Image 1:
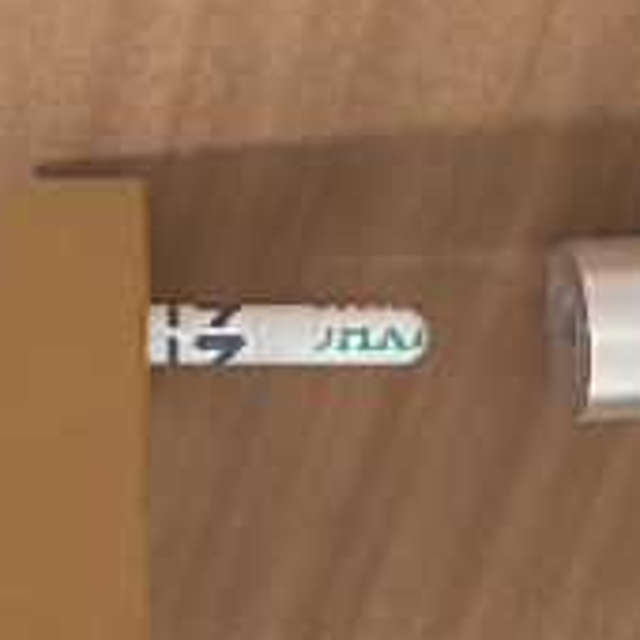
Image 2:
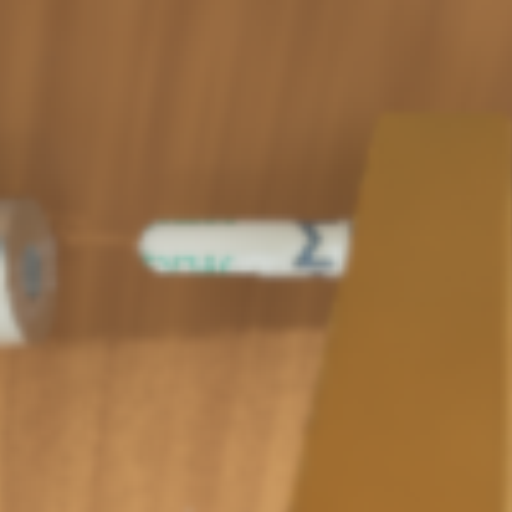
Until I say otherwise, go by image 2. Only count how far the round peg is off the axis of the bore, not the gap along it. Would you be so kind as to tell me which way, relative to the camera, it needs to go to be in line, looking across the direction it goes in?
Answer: Toward the camera

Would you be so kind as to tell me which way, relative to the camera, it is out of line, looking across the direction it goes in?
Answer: Away from the camera

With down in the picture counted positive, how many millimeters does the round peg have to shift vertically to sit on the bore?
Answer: 1.7 mm

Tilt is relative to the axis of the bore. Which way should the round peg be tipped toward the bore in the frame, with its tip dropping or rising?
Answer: dropping
